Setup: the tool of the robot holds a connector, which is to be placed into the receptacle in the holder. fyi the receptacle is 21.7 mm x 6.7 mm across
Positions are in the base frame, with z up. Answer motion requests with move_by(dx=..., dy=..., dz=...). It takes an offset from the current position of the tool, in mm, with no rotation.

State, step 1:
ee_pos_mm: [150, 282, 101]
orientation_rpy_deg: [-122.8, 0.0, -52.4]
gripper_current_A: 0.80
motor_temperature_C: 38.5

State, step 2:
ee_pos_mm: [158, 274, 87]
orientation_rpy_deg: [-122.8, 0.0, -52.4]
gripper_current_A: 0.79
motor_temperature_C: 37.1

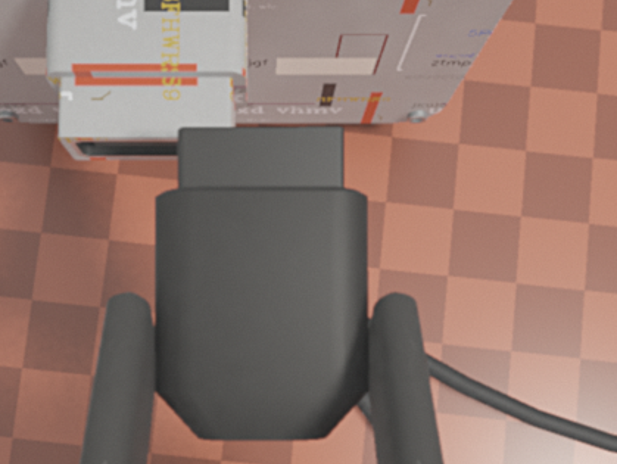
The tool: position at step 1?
[150, 282, 101]
